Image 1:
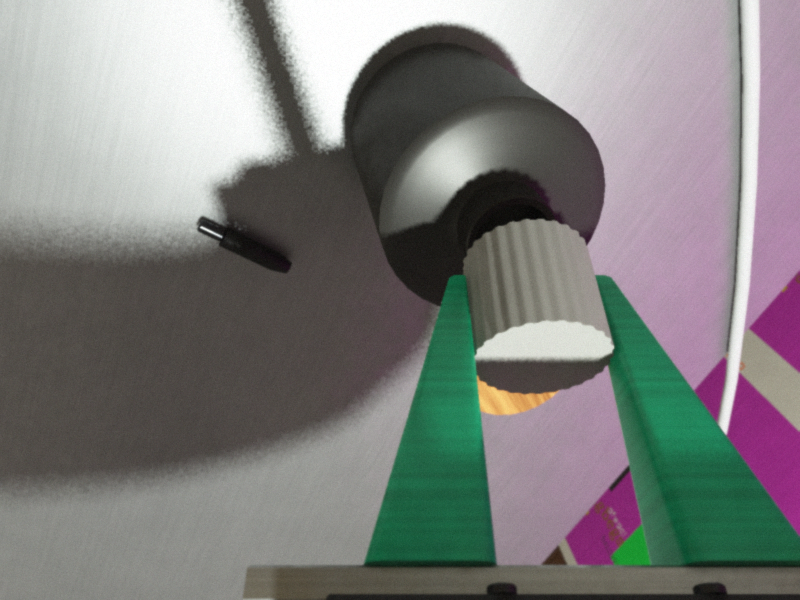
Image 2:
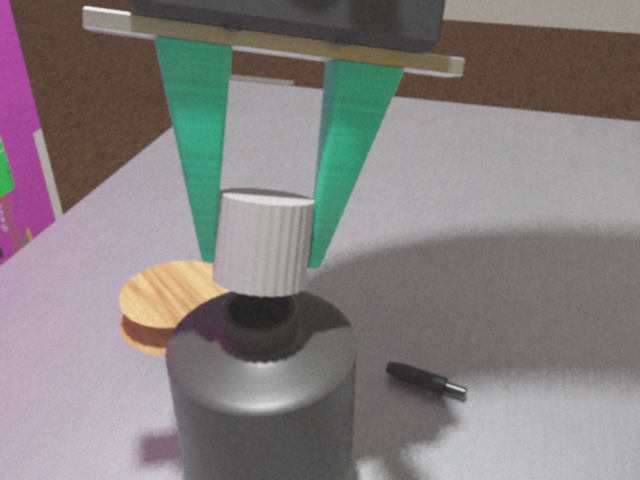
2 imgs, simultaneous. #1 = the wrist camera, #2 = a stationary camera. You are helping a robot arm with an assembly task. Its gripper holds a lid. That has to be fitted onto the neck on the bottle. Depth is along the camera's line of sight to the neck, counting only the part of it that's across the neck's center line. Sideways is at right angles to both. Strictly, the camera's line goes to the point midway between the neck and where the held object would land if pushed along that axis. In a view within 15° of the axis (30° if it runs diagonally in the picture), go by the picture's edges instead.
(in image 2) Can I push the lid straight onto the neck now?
No. Tilt the lid's tail end 9° left and 20° toward the camera, pivoting on its leading end. Shift the lid 0.9 mm toward the camera. Then slide it straight on.
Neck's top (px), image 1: [513, 241]
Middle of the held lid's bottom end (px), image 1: [524, 262]
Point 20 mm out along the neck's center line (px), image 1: [539, 277]
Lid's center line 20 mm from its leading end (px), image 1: [535, 323]
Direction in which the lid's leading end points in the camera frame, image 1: [0.00, -0.79, 0.61]
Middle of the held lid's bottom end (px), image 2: [259, 281]
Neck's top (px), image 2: [259, 307]
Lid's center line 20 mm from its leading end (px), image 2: [264, 226]
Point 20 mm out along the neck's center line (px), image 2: [256, 262]
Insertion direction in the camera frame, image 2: [0.00, 0.84, 0.54]
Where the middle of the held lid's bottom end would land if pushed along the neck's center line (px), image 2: [260, 305]
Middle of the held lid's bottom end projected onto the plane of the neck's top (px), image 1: [511, 243]
